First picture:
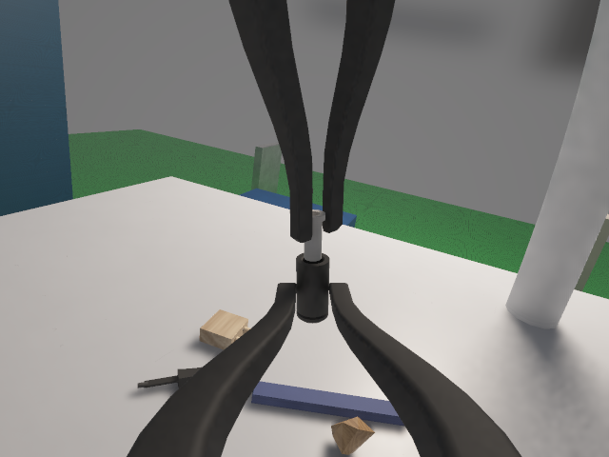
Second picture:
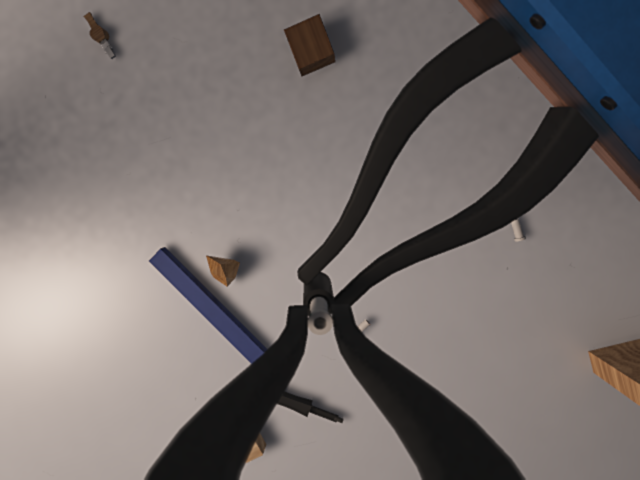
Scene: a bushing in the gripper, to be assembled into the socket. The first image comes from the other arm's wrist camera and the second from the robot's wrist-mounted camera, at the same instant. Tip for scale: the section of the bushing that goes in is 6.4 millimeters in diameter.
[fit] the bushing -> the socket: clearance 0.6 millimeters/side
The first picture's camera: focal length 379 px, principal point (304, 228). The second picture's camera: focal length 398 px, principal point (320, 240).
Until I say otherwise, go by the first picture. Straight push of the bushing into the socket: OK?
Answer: Yes. It's lined up and straight, so push it straight in.
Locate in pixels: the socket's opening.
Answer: (312, 258)
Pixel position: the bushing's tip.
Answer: (312, 257)
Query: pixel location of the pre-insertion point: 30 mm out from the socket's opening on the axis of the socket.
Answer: (313, 179)
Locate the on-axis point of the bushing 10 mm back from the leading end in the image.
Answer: (313, 232)
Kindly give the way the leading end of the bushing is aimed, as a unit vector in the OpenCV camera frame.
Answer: [0.00, 0.93, 0.36]
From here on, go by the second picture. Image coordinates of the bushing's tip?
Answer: (318, 304)
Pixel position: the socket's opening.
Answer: (318, 304)
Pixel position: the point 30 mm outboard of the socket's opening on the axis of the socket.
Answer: (321, 339)
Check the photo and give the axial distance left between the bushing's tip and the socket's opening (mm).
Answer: 0.4
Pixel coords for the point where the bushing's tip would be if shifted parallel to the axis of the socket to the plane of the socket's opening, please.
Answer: (318, 304)
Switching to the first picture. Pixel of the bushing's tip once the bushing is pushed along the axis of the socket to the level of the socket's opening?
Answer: (312, 258)
